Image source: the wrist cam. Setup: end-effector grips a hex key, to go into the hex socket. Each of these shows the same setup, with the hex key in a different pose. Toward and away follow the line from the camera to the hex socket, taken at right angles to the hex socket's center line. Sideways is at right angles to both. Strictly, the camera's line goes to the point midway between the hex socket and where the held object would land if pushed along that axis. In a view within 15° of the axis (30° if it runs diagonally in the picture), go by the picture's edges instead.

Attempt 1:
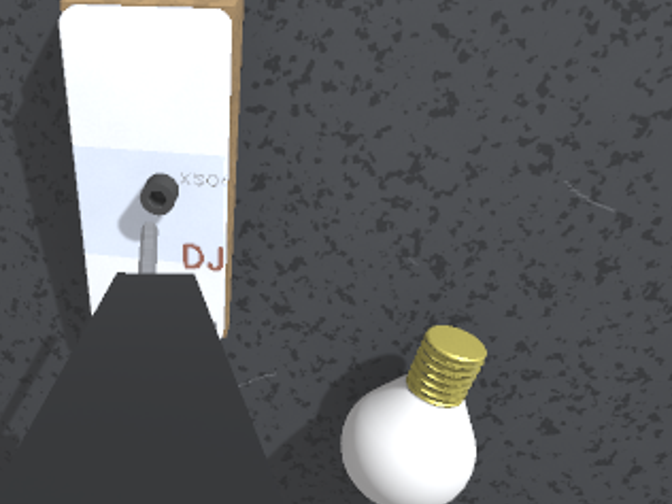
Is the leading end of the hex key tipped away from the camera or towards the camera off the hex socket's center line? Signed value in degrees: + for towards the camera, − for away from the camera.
-5
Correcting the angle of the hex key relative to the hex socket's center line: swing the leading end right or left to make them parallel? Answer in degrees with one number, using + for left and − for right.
-11

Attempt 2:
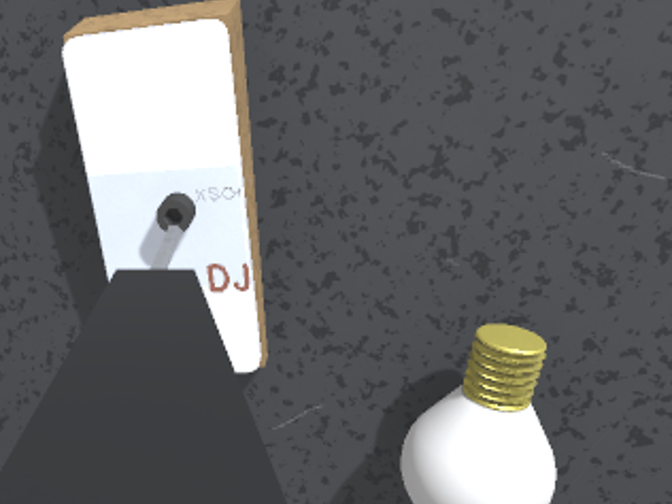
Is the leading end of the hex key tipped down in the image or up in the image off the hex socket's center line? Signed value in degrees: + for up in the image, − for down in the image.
8
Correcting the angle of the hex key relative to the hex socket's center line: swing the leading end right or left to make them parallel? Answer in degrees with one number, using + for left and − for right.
-2

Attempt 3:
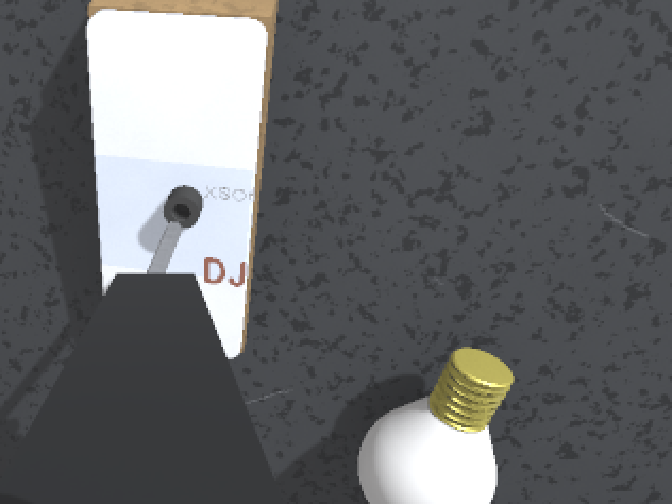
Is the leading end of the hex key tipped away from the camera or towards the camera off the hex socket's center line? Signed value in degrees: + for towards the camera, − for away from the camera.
0
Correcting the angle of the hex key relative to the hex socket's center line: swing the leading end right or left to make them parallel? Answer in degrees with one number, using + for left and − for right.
0

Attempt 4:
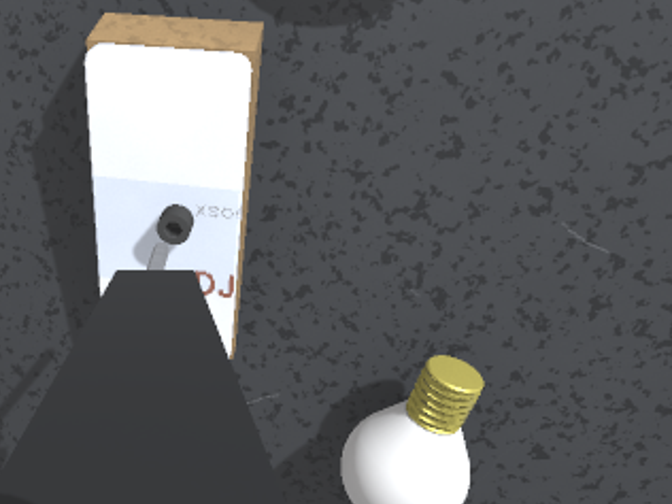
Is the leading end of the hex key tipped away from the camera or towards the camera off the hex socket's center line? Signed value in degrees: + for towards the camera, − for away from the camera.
-11
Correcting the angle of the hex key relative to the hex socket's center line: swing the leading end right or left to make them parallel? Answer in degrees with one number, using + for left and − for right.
-3

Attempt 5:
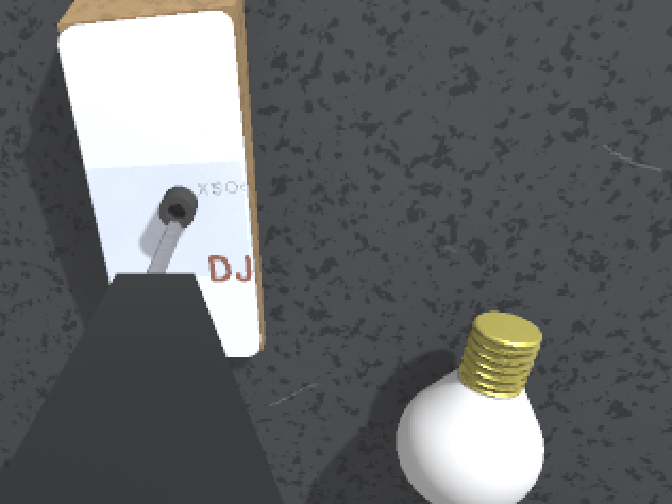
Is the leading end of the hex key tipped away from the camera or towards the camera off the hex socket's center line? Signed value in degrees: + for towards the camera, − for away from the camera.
2
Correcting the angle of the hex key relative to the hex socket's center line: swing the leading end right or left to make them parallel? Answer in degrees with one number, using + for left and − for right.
1

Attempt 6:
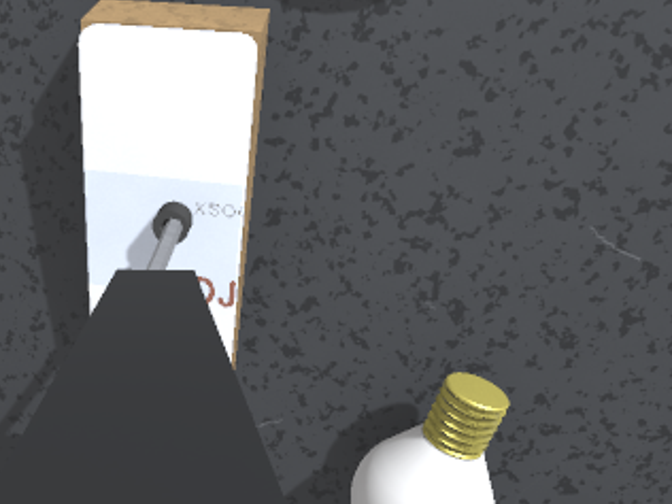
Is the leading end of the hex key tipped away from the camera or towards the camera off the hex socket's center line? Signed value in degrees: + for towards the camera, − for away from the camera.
5

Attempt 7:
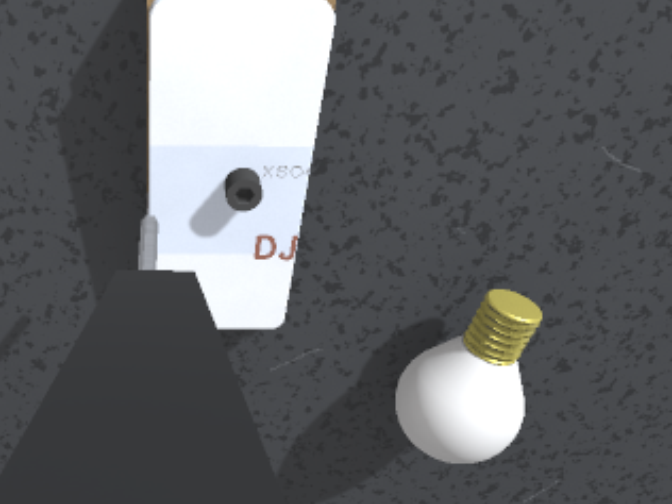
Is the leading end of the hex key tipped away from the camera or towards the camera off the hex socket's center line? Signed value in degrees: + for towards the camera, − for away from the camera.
-3
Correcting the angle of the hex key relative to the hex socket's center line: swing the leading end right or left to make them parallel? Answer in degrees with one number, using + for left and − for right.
2
